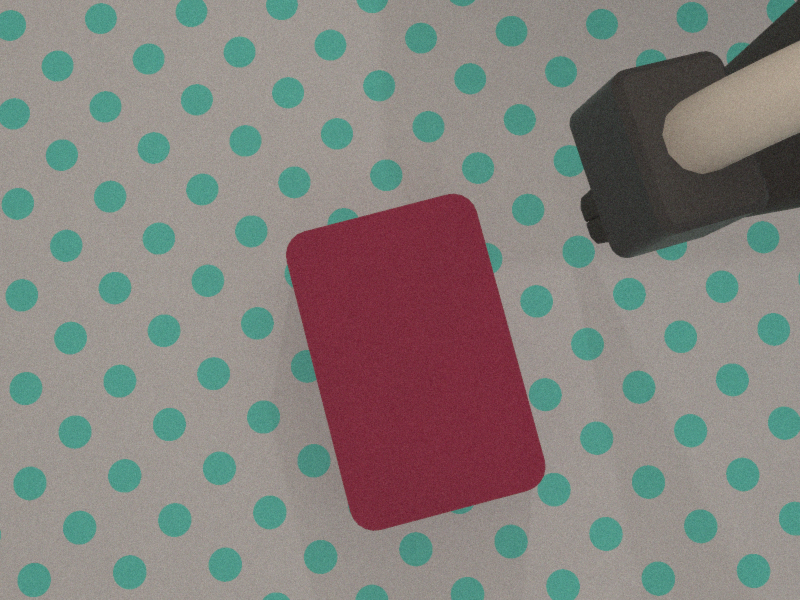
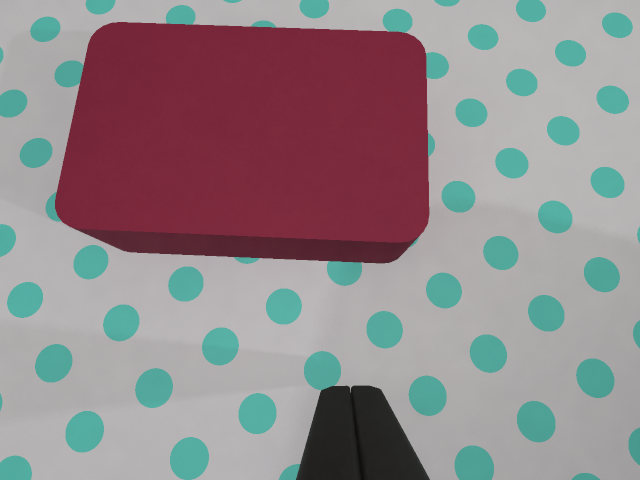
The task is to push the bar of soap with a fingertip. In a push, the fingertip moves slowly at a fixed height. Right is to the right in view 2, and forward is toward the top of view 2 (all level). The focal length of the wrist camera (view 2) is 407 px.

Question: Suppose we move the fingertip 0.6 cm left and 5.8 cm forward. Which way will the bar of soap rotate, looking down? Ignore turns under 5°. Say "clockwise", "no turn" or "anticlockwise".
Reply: anticlockwise

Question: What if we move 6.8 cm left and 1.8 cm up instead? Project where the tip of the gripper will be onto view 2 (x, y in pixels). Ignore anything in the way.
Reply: (16, 404)
